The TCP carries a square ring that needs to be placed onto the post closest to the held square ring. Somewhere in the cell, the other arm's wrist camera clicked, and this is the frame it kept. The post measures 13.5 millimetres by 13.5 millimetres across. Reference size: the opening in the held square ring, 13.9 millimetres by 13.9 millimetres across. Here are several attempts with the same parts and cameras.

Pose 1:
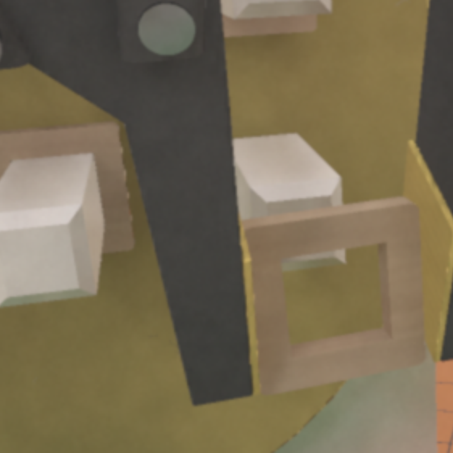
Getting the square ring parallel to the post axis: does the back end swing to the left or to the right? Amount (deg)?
Left, 2 degrees
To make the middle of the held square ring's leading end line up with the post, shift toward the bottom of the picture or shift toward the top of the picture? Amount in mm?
Up, 5 mm
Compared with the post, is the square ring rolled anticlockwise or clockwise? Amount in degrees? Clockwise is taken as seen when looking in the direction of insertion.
Anticlockwise, 1 degree
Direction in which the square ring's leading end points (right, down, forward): [-0.29, -0.32, 0.90]
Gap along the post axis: 14 mm

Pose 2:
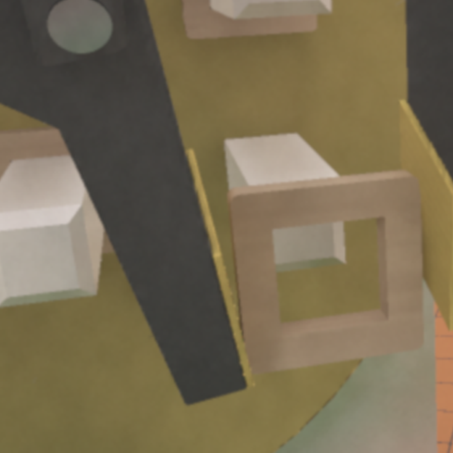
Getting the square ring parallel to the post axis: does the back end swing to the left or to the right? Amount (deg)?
0 degrees
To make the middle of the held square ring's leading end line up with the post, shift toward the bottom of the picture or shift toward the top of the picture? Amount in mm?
0 mm
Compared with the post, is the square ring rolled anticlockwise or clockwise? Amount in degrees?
0 degrees
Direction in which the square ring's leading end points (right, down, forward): [-0.25, -0.32, 0.91]
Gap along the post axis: 18 mm

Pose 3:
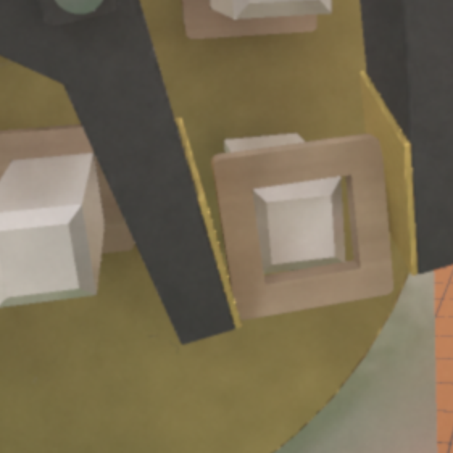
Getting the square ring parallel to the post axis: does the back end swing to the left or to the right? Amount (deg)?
0 degrees
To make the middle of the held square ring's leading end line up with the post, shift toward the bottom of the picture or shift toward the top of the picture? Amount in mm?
Down, 2 mm
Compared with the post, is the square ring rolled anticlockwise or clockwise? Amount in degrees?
Anticlockwise, 2 degrees
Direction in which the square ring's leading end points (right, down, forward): [-0.25, -0.31, 0.92]
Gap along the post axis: 2 mm

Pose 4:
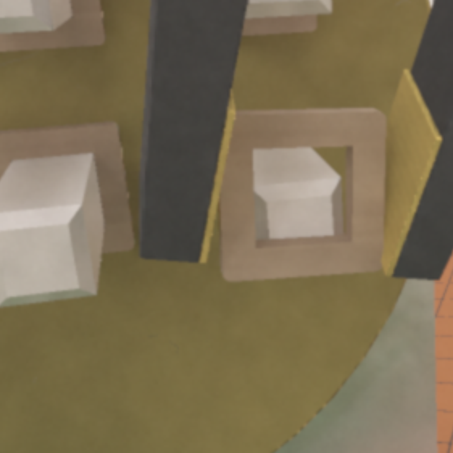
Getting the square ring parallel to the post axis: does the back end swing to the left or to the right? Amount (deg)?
Left, 1 degree
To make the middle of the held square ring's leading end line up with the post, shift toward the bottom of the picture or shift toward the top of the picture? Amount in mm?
Down, 6 mm
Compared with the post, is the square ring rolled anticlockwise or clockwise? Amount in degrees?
Clockwise, 4 degrees
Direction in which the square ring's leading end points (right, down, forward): [-0.26, -0.31, 0.92]
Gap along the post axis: 1 mm

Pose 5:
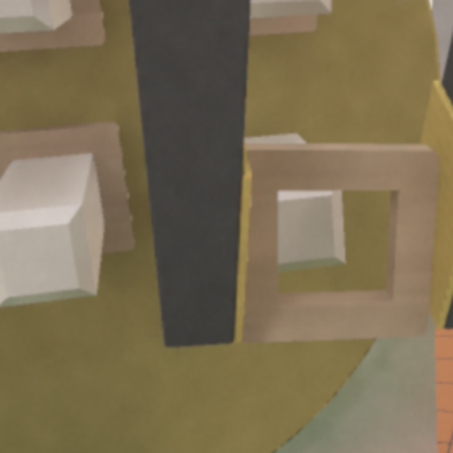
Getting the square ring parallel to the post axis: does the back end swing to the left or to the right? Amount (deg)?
Right, 4 degrees
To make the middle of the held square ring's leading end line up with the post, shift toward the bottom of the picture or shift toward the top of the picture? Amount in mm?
Down, 5 mm
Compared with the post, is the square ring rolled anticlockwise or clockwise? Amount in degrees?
Clockwise, 5 degrees
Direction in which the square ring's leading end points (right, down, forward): [-0.18, -0.33, 0.93]
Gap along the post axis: 22 mm

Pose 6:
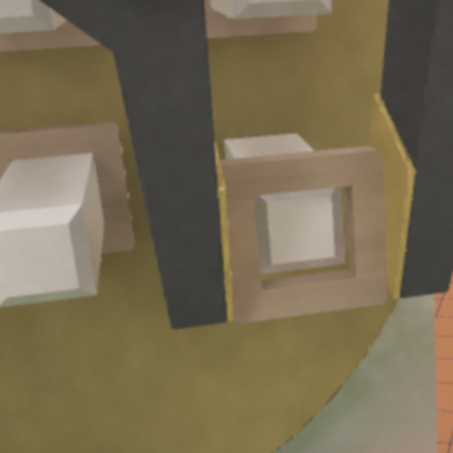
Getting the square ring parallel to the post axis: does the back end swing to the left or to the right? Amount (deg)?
0 degrees
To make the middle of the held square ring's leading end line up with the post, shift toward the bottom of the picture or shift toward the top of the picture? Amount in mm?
0 mm
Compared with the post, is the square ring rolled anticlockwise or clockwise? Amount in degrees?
0 degrees
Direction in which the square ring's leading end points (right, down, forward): [-0.25, -0.32, 0.92]
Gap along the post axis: 0 mm

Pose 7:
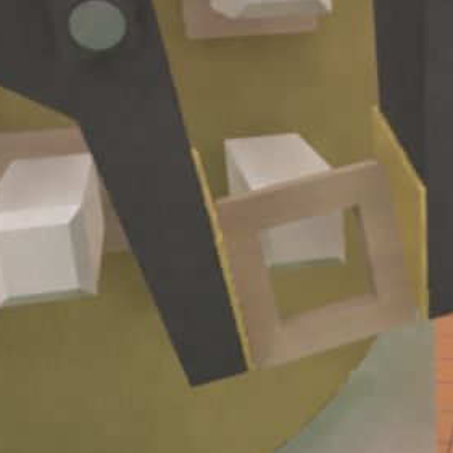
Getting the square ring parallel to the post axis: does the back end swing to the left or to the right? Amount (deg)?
Left, 2 degrees
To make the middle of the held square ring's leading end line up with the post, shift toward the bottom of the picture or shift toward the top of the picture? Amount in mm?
Up, 2 mm
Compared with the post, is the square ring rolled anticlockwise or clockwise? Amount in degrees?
Anticlockwise, 8 degrees
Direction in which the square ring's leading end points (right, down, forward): [-0.29, -0.24, 0.93]
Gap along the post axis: 9 mm

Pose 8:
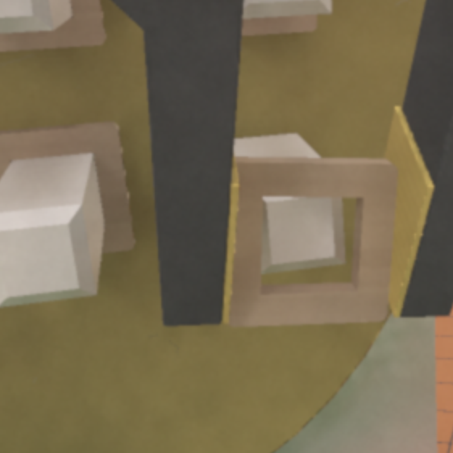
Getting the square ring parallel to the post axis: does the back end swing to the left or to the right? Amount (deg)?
0 degrees
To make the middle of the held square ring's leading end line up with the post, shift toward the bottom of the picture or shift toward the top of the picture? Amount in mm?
0 mm
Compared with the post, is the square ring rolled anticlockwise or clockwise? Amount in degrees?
Clockwise, 6 degrees
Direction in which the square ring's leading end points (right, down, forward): [-0.25, -0.32, 0.92]
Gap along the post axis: 4 mm
